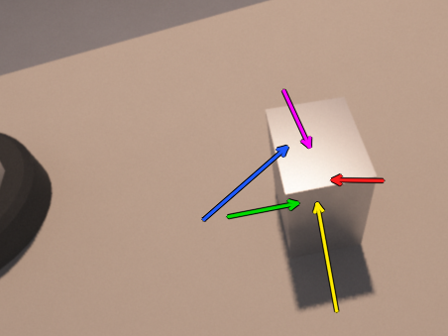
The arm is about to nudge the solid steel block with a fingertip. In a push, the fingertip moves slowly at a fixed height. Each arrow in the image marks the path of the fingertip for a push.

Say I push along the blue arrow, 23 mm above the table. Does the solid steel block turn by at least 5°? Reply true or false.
true
